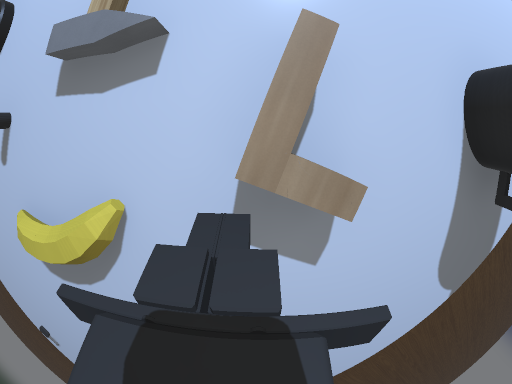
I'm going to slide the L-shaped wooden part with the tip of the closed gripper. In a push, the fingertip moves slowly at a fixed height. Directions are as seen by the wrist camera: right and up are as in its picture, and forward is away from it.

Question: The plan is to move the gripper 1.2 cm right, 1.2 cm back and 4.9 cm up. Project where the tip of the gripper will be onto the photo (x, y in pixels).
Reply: [248, 124]

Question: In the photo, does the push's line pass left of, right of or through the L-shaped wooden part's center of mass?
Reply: Left of it

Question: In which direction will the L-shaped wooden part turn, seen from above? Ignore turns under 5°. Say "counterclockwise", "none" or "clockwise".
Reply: clockwise

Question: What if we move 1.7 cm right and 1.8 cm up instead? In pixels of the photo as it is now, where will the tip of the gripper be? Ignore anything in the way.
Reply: [258, 190]

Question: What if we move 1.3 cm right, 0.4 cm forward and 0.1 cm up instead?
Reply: [250, 224]

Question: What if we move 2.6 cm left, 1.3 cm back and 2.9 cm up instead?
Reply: [165, 168]

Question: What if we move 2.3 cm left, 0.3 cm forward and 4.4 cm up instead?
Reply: [183, 143]

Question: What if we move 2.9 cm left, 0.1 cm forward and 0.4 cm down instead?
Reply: [171, 233]
